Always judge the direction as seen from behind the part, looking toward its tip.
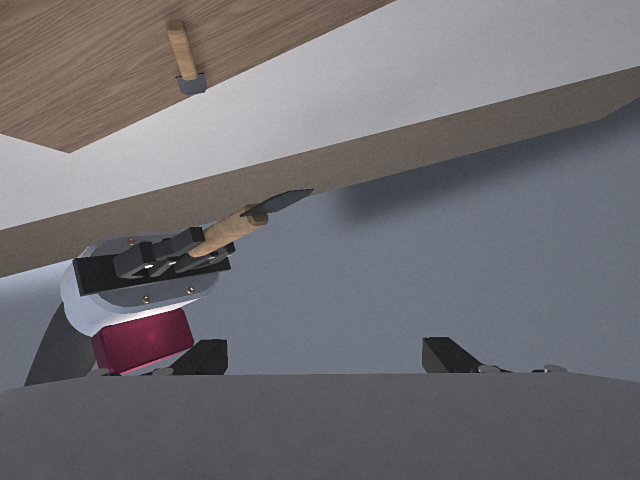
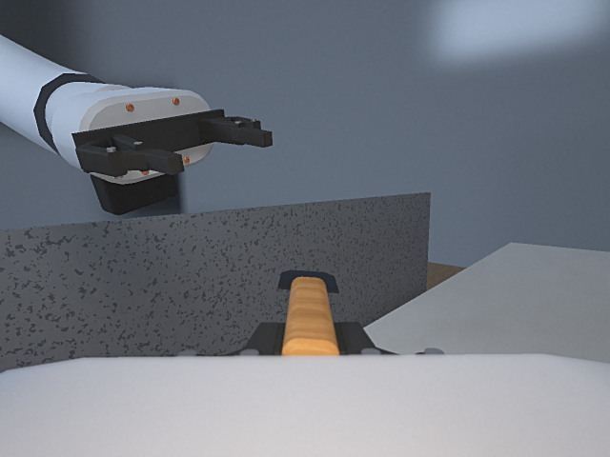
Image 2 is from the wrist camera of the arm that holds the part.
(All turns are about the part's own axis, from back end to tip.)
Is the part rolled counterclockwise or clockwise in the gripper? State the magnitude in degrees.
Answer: Clockwise, 4.9 deg

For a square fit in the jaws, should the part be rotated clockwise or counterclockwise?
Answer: Counterclockwise
